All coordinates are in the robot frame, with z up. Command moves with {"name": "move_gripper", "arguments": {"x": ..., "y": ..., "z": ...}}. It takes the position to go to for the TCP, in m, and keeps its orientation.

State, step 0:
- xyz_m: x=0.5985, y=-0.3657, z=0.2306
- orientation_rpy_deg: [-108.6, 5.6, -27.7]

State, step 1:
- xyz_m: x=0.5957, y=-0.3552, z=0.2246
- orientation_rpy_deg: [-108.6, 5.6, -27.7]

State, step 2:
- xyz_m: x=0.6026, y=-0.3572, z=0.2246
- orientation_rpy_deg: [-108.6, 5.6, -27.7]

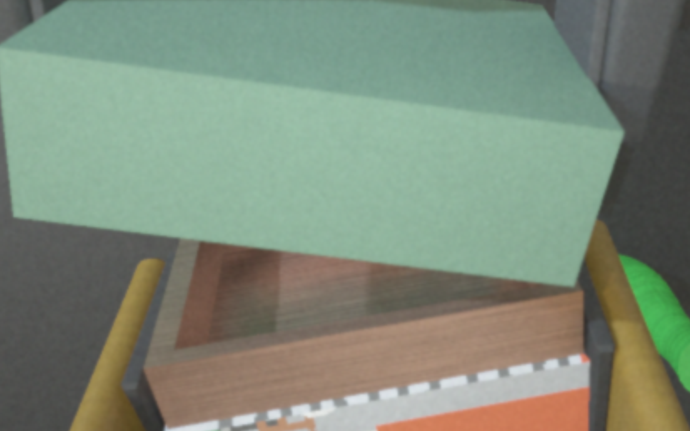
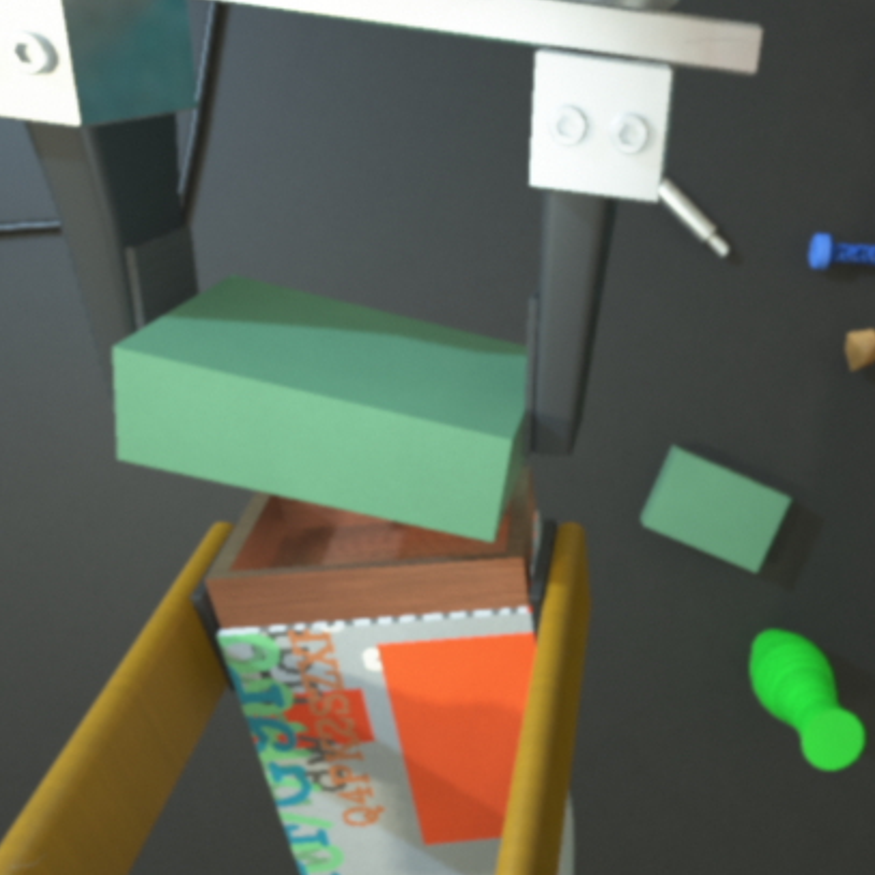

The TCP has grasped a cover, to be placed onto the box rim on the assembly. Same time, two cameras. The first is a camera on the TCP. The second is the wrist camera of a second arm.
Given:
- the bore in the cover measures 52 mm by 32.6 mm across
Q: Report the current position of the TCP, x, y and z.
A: x=0.6026, y=-0.3572, z=0.2246
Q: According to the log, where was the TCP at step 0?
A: x=0.5985, y=-0.3657, z=0.2306
